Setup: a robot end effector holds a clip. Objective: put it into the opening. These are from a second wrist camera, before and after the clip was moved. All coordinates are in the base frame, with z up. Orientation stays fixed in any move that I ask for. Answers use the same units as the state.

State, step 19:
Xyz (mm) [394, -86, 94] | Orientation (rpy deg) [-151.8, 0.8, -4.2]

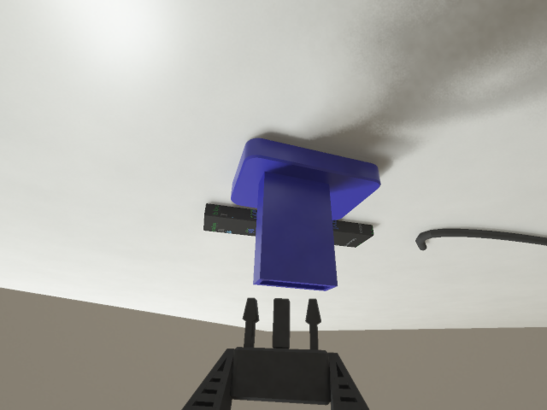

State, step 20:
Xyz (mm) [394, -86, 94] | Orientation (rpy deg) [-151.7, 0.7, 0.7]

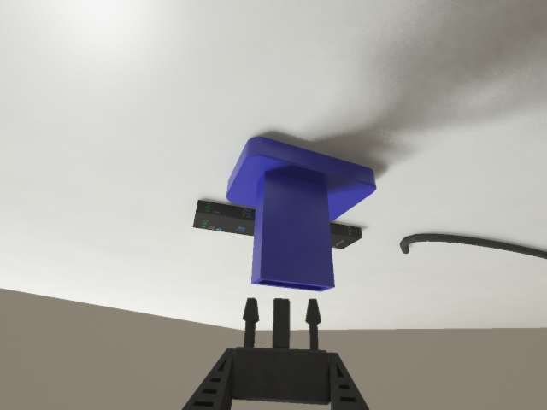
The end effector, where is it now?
[394, -86, 94]
